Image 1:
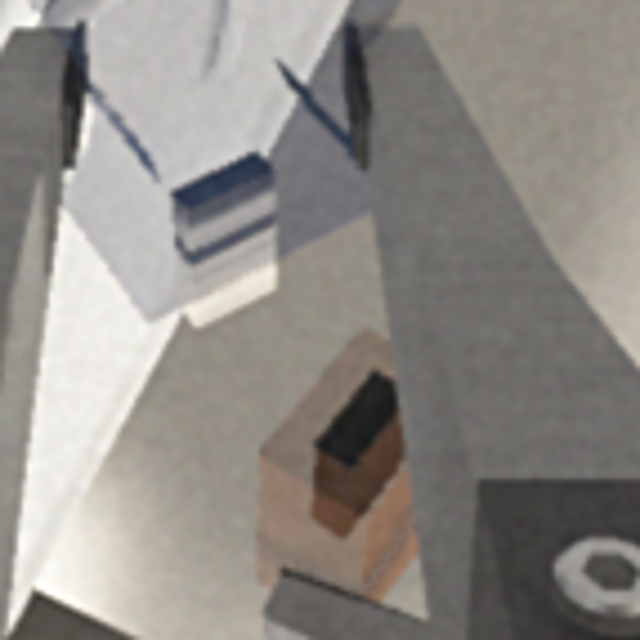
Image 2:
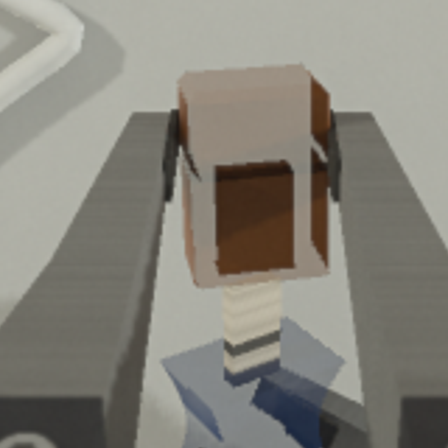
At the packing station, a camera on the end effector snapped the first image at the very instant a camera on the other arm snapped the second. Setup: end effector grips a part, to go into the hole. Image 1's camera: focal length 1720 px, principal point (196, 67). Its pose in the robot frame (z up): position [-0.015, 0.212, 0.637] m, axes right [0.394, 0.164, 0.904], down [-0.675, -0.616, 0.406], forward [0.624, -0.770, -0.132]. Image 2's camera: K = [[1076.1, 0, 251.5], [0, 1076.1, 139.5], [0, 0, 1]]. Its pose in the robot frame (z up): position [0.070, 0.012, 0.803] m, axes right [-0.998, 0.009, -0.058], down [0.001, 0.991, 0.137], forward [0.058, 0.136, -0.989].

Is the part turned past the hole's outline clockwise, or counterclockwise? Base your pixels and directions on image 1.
clockwise
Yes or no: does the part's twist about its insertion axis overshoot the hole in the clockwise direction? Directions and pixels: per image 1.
Yes
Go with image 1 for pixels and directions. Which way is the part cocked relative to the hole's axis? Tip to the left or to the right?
right
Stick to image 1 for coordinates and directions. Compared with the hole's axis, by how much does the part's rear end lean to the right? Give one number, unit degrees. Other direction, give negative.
-2
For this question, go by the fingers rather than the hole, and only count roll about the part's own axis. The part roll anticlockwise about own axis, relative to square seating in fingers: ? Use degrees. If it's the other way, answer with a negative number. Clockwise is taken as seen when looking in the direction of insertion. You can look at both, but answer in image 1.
31
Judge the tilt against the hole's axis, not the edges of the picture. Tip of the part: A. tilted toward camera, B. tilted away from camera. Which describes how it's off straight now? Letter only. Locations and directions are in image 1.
A
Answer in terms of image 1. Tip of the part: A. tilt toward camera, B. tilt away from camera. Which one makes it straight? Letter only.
B
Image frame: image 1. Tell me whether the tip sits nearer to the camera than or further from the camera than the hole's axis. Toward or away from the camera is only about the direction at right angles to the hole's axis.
further
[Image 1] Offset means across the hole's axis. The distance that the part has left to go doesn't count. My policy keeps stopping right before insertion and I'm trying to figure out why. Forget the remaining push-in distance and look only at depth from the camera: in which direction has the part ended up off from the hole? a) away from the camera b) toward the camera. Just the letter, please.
a
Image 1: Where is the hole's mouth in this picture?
(363, 418)
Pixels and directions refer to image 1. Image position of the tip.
(228, 299)
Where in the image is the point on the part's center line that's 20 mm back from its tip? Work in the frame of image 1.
(222, 170)
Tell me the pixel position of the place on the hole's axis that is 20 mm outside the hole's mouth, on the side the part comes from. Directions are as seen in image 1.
(374, 307)
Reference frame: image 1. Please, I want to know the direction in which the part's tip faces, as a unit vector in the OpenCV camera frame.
[0.04, 0.71, 0.71]
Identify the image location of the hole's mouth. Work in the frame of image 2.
(255, 264)
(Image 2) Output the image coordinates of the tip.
(252, 281)
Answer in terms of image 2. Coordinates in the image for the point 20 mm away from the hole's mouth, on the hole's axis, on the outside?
(257, 379)
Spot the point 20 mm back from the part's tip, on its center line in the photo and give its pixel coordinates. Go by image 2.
(252, 381)
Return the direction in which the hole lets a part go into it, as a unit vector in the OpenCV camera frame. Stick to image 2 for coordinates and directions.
[-0.02, -0.94, -0.33]
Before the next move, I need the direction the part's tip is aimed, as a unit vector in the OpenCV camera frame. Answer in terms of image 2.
[0.00, -0.93, -0.36]
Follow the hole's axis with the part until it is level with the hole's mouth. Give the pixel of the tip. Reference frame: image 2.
(250, 222)
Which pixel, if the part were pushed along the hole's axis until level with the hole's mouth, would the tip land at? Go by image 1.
(228, 357)
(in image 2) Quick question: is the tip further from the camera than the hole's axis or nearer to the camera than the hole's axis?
further
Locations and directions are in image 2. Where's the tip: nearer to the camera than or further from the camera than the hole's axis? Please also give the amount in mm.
further, 16.0 mm
